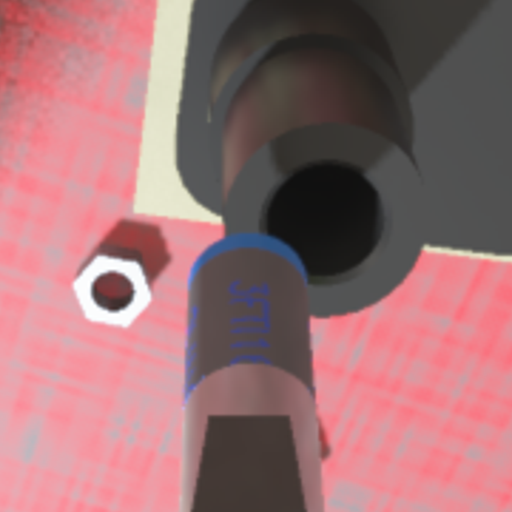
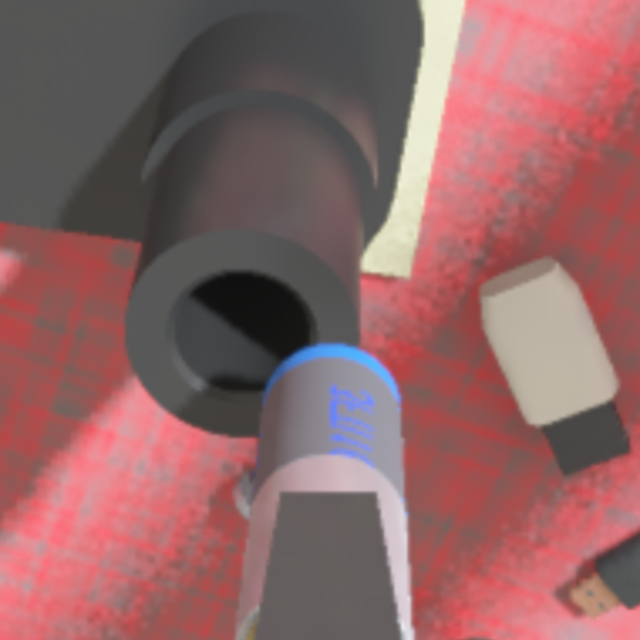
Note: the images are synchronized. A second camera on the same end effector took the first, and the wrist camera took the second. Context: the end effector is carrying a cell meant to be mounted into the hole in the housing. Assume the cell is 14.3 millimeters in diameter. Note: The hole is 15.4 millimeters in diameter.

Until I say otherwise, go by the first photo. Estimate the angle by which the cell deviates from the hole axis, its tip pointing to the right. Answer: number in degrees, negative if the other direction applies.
1
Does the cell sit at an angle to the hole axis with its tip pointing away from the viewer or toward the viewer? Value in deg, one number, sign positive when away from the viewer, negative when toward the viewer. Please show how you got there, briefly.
If it were straight, the cell would be seen about 24° from end-on
It's seen about 32° from end-on
Its tail end leans 32 - 24 = 8° away from the viewer, so its tip points toward the viewer
Answer: -8
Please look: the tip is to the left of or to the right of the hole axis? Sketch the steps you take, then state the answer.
Tip at (247, 283), hole at (325, 224)
Gap along the axis ≈ 16.2 mm
Pushed straight in, it lands at (245, 232)
Its miss has a component of 81.1 px to the left
Scale that way ≈ 7.74 px/mm
Offset = 81.1 / 7.74 = 10.5 mm
Answer: Left
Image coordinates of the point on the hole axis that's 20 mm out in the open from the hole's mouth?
(336, 288)
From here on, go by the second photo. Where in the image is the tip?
(331, 407)
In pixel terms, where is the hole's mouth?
(241, 338)
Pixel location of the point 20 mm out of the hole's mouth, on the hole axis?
(229, 434)
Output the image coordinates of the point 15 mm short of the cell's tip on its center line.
(329, 470)
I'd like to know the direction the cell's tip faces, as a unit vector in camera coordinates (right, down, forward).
[0.04, -0.50, 0.86]
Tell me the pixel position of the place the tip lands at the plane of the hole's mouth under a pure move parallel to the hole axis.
(334, 331)
